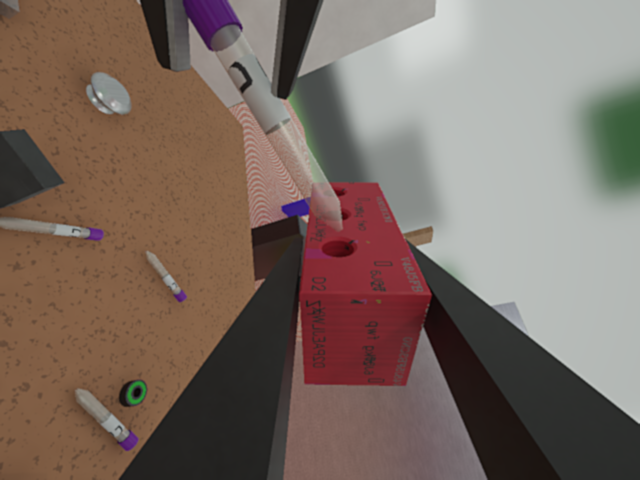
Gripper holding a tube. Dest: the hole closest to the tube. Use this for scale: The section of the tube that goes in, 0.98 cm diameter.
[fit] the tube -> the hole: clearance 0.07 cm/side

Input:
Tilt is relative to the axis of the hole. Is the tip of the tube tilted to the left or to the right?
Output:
The tip is tilted to the right.
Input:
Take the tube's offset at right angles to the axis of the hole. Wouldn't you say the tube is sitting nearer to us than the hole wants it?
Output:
No
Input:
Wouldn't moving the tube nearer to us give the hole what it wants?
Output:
Yes
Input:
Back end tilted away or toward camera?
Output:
away
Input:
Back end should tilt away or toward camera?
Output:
toward
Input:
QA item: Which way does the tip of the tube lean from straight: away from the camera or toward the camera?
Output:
The tip leans 12° toward the camera.
